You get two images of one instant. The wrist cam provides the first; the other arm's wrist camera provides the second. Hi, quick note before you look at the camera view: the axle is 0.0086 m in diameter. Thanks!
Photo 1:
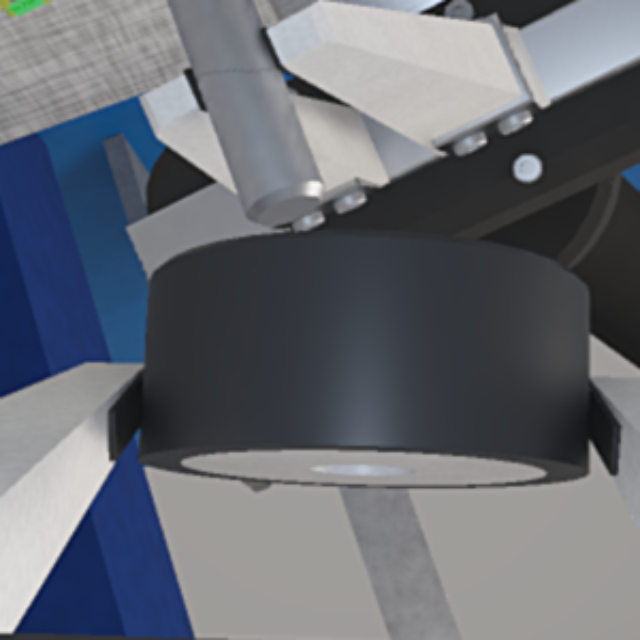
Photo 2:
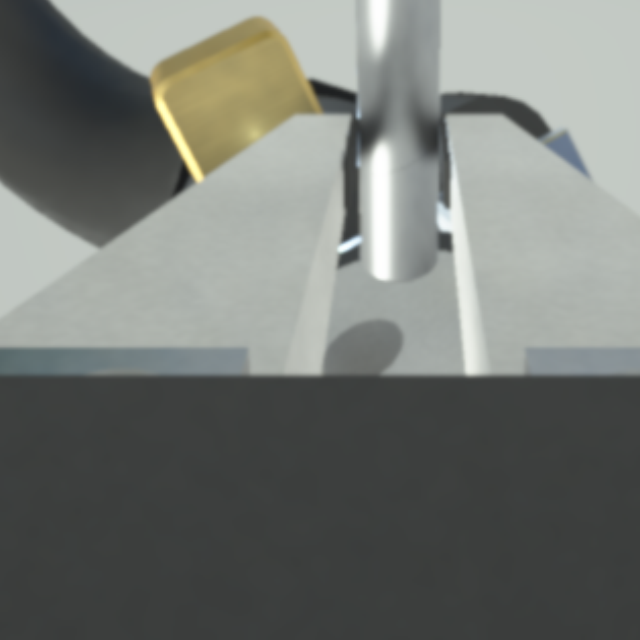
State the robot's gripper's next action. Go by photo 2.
Swing the held pulley's back end 22° to the left and 4° nearer to the camera, pivoting on its leading end. Shift the held pulley 4.4 mm to the right and 2.0 mm further from the camera. Then slide it straight on.
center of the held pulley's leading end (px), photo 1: (368, 289)
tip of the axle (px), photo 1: (289, 210)
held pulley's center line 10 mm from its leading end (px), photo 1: (365, 387)
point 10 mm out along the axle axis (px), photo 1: (322, 299)
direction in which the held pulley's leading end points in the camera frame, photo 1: [0.03, -0.98, 0.17]
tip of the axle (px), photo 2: (399, 265)
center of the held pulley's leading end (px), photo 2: (362, 351)
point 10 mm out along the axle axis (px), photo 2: (399, 337)
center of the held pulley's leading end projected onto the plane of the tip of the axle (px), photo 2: (360, 276)
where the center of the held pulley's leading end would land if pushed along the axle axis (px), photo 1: (333, 197)

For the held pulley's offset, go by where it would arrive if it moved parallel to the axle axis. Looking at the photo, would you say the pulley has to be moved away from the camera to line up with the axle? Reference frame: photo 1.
No

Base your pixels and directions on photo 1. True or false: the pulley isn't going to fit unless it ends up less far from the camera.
True
